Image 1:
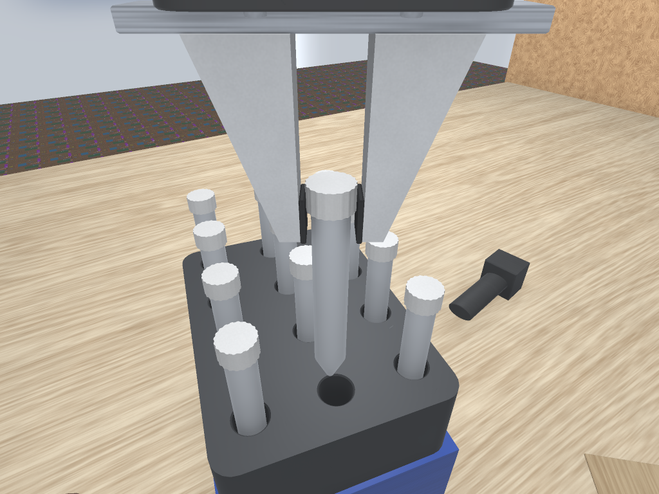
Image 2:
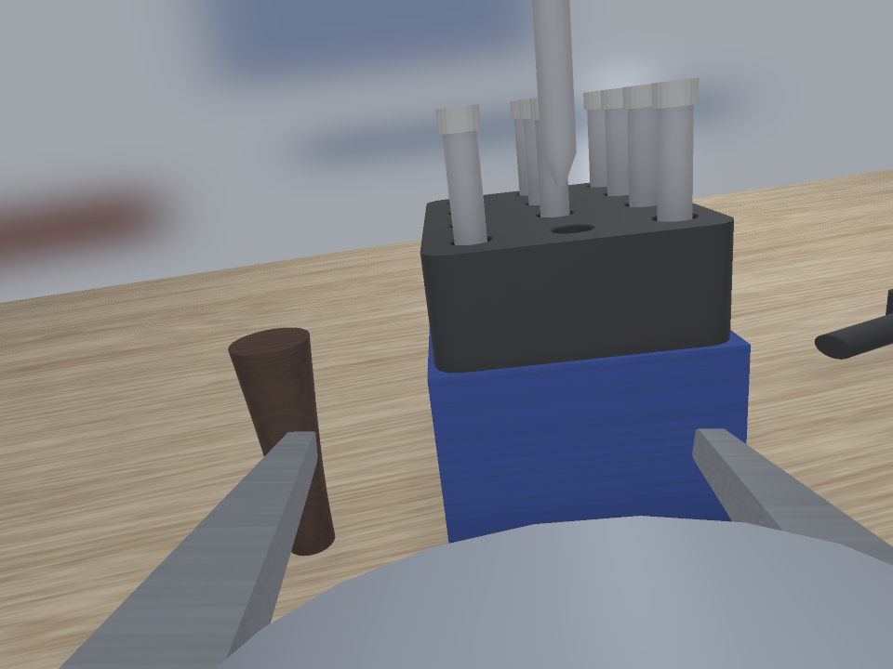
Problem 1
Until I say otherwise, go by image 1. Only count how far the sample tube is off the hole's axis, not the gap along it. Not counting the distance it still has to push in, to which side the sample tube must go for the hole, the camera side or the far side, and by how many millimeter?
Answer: To the far side, 4.7 mm.
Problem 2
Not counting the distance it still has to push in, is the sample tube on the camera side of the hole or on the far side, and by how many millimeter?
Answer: On the camera side, 4.7 mm.
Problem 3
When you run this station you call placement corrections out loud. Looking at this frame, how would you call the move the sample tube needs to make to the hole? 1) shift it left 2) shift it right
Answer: 2
